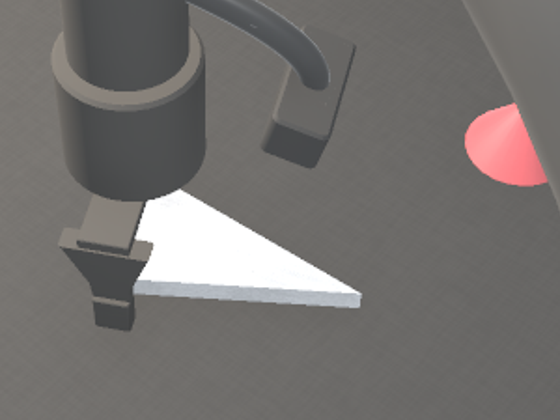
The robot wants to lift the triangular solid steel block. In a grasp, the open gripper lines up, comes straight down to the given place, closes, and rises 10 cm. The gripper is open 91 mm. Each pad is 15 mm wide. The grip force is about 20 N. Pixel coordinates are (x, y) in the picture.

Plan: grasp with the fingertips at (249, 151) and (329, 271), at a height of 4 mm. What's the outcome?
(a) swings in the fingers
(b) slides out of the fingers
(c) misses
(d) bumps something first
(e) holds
d
